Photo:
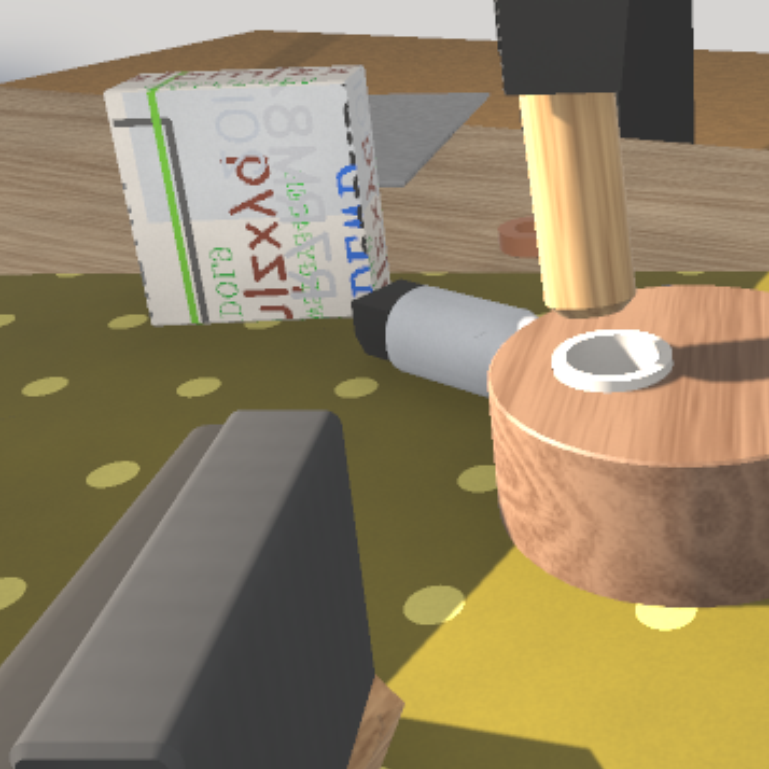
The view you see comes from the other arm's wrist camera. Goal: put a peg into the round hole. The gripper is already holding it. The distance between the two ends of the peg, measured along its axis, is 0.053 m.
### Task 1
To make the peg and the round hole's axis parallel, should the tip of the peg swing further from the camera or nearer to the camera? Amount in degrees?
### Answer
further, 10°
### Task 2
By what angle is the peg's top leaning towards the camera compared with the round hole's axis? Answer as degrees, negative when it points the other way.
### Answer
-10
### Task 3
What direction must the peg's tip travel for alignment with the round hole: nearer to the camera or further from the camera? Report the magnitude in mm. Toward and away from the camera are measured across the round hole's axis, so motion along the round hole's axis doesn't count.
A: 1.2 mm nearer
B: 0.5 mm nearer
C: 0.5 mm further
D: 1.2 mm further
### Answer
D
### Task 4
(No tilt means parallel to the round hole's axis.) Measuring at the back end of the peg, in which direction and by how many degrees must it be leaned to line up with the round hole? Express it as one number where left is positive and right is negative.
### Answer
-4°
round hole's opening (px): [612, 354]
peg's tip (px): [592, 310]
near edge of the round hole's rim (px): [613, 375]
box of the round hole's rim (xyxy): [565, 334, 659, 375]
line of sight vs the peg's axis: 77°
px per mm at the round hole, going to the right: 6.3
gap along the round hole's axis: 8.3 mm
